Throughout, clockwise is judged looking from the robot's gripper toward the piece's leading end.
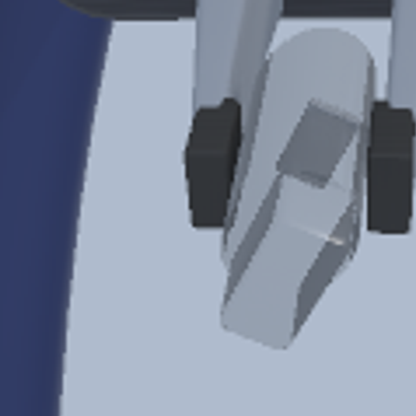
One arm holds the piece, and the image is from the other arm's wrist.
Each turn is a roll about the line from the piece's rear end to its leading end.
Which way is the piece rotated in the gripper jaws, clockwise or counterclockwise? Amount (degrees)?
counterclockwise, 26°

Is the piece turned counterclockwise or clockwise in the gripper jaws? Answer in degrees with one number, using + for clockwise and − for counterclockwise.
-26
